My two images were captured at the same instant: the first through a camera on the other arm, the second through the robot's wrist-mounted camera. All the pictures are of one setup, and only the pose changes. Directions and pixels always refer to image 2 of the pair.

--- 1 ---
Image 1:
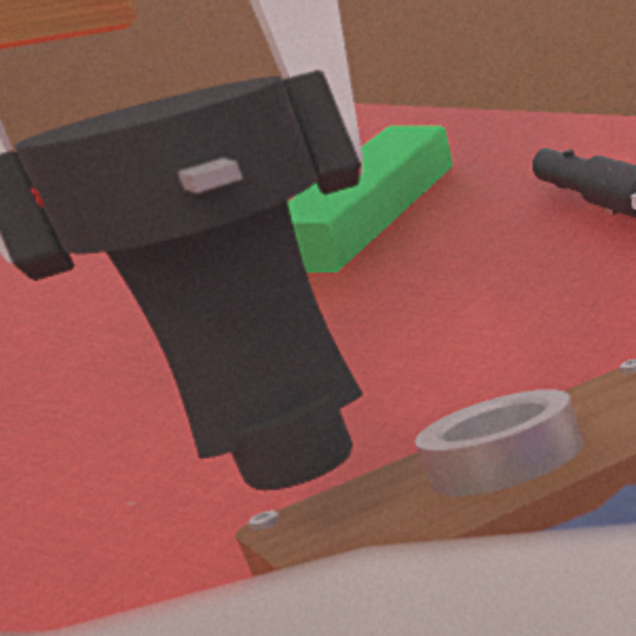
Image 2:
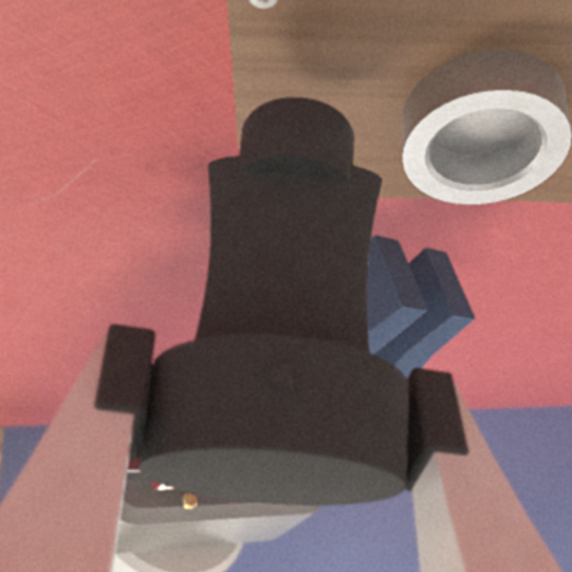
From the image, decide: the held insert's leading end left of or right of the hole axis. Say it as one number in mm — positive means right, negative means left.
-30.1
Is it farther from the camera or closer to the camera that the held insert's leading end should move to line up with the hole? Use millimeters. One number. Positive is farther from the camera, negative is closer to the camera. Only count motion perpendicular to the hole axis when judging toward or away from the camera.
11.4
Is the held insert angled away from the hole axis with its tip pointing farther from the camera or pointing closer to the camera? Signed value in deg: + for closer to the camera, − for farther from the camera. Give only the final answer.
6
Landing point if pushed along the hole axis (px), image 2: (298, 117)

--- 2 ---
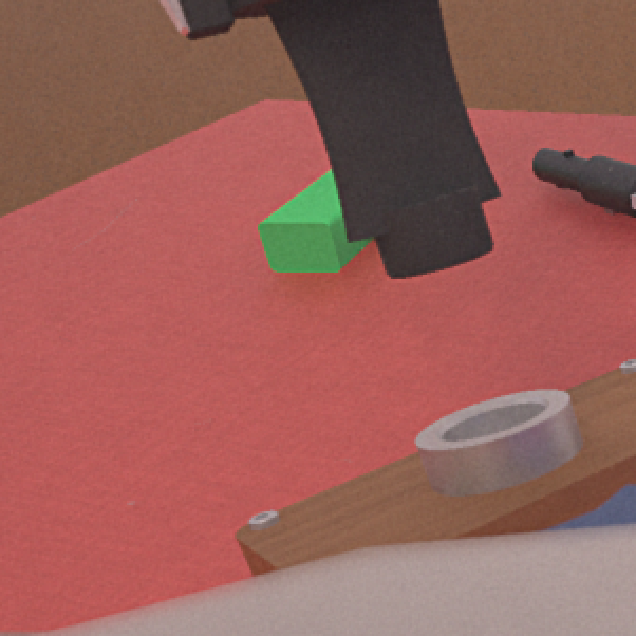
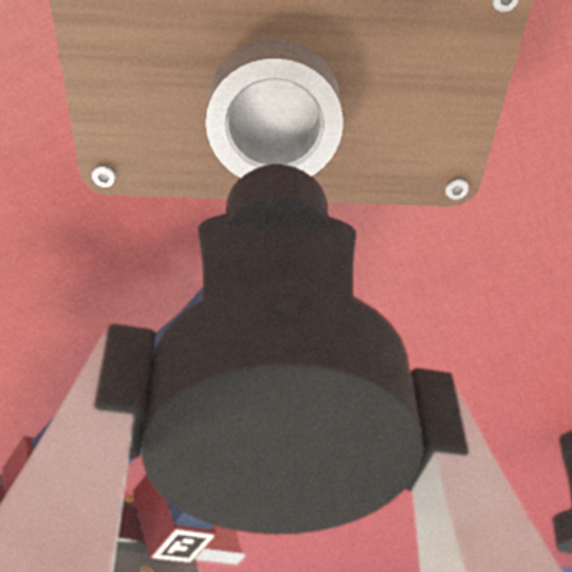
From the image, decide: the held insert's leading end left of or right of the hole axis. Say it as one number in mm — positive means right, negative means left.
0.1
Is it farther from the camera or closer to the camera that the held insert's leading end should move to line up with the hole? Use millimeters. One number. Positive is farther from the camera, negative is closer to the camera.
0.0
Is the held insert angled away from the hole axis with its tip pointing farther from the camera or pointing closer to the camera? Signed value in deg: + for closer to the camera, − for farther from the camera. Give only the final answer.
0
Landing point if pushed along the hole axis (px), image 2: (275, 126)
